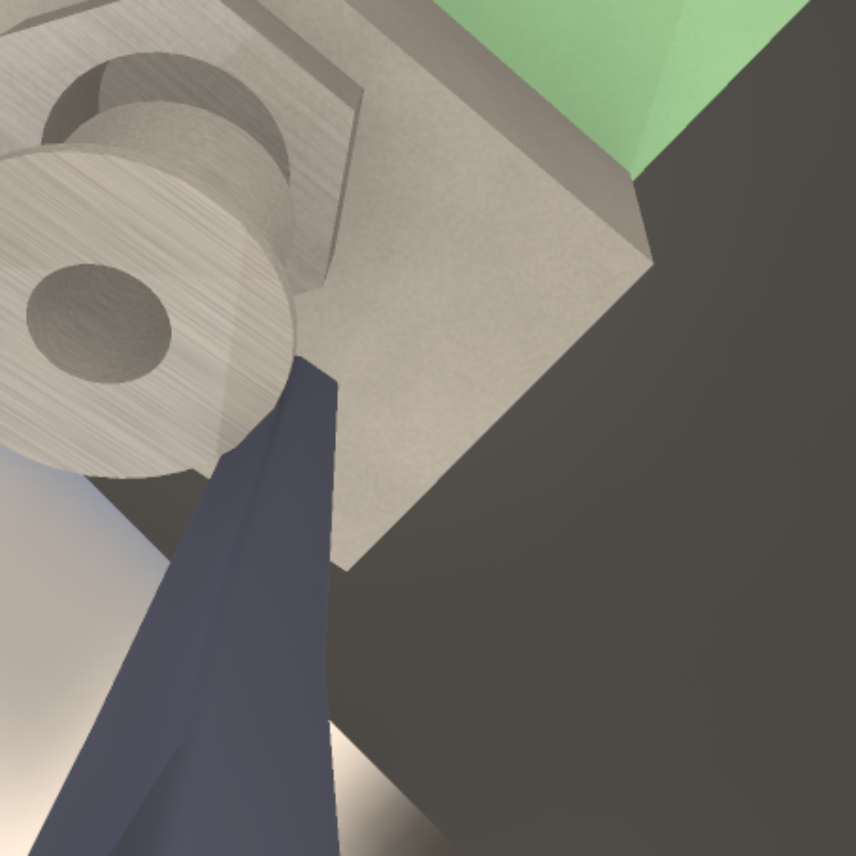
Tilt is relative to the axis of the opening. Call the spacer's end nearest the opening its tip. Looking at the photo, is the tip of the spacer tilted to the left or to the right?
To the right.
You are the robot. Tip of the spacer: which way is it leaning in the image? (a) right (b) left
a
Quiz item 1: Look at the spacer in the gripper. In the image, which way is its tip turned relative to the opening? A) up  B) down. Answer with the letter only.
A
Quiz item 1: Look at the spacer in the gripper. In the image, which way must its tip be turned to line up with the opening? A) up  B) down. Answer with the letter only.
B
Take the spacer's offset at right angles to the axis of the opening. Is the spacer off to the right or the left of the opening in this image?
The right
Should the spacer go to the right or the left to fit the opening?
It should go to the left.
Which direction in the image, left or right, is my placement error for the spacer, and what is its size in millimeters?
Right, 1.4 mm
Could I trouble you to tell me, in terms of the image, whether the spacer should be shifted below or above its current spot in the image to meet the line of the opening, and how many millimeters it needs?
Above, 3.9 mm
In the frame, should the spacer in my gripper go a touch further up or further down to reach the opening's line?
up
